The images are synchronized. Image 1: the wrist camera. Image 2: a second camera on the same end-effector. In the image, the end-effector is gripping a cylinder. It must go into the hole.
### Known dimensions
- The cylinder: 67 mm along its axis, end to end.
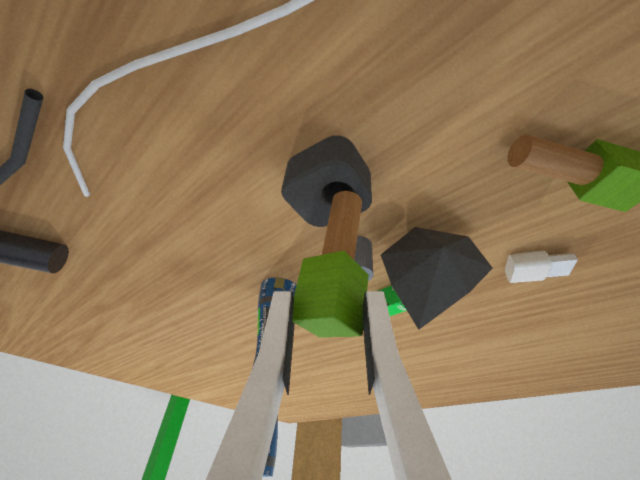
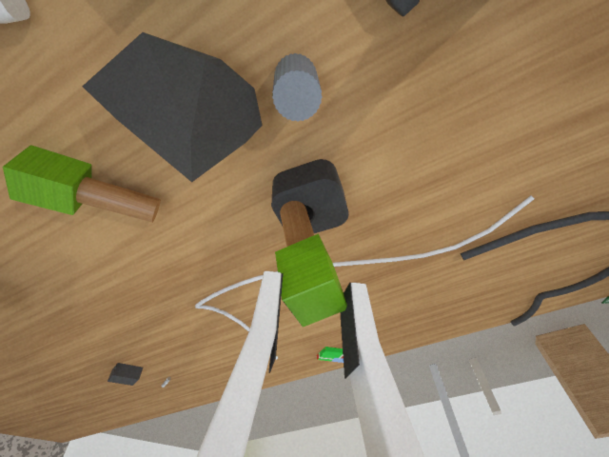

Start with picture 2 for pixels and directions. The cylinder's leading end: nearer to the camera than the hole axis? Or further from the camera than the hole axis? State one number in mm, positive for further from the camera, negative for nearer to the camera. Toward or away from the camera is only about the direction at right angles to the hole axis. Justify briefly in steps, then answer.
Picture 2: tip at (293, 211), hole at (300, 215)
Picture 1: tip at (347, 201), hole at (337, 194)
Let g be the gap along the axis, d the offset away from picture 2's camera, and s the offset to the right in picture 2
s ≈ -4.2 mm
In picture 2 it looks -2.2 mm out along the axis: 0.66 g + 0.75 d + 0.01 s = -2.2
In picture 1 it looks 3.1 mm out along the axis: 0.66 g - 0.73 d + 0.18 s = 3.1
Solving: g = 1.3 mm, d = -4.1 mm
Answer: -4.1

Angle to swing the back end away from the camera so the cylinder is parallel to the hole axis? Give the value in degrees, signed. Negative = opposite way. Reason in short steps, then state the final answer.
Tip at (293, 211)
50 mm back along its center line: (309, 275)
If it were straight, that would be at (295, 283)
The difference has a component of 6.3 px nearer to the camera
At about 1.34 px/mm, that's 6.3 / 1.34 = 4.7 mm
Its back end leans asin(4.7 / 50) = 5° that way, so its tip points further from the camera
Answer: 5

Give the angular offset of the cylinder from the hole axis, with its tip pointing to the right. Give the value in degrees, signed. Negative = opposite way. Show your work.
Tip at (293, 211)
50 mm back along its center line: (309, 275)
If it were straight, that would be at (295, 283)
The difference has a component of 14.7 px to the right
At about 2.23 px/mm, that's 14.7 / 2.23 = 6.6 mm
Its back end leans asin(6.6 / 50) = 8° that way, so its tip points to the left
Answer: -8
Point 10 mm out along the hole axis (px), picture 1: (337, 208)
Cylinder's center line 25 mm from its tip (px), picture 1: (340, 241)
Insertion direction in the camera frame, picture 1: [0.05, -0.77, 0.64]
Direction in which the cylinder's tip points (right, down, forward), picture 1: [0.16, -0.83, 0.54]
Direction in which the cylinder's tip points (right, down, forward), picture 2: [-0.20, -0.61, 0.77]
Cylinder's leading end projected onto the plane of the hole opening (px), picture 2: (293, 210)
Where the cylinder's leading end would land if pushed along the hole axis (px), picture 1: (347, 199)
